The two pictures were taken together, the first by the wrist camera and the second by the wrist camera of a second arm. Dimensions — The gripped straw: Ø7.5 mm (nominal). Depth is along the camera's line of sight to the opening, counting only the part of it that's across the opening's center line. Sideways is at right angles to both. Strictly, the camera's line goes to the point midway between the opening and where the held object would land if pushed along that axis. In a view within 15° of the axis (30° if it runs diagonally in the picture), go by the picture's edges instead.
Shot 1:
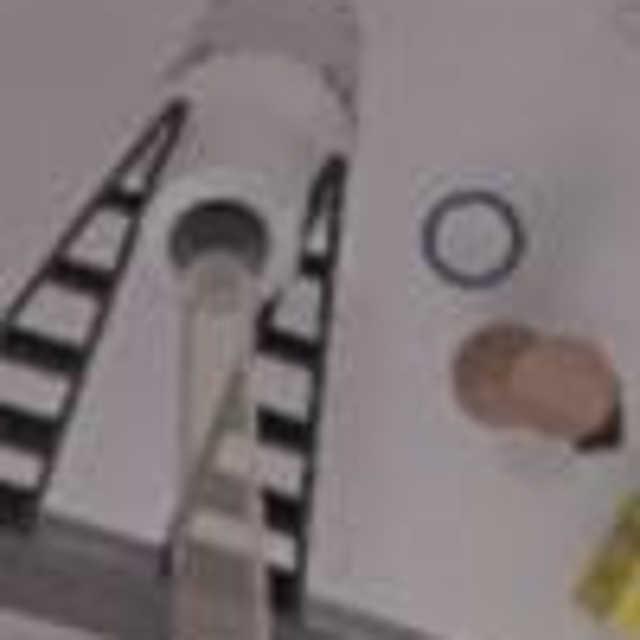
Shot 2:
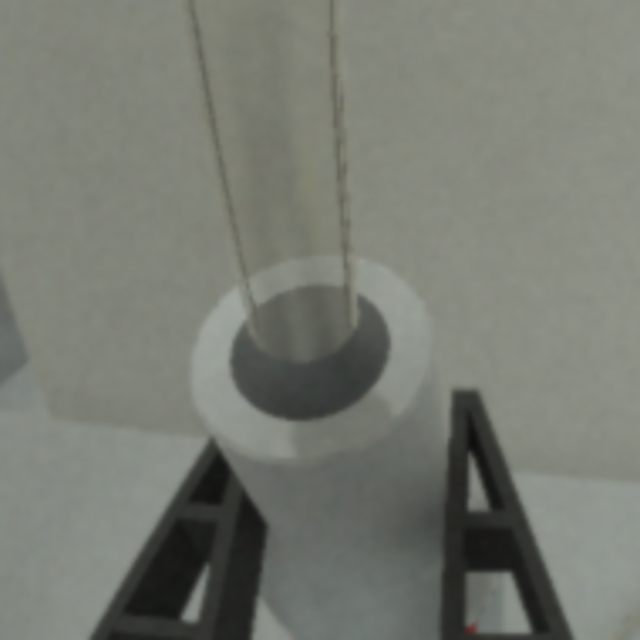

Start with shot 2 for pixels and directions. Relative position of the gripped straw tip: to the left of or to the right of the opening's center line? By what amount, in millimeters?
0.3 mm right
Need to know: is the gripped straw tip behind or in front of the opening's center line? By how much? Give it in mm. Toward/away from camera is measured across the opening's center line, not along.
2.2 mm in front
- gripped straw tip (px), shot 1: [217, 281]
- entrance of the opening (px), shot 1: [219, 244]
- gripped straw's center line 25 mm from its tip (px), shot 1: [216, 372]
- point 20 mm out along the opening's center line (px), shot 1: [201, 307]
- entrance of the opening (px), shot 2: [308, 348]
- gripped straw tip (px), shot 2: [302, 315]
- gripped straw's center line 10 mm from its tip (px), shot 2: [286, 209]
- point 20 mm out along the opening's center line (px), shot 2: [246, 147]
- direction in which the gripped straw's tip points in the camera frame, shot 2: [-0.10, 0.55, 0.83]
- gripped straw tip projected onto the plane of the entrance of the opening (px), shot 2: [320, 370]
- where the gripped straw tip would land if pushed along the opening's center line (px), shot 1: [222, 261]
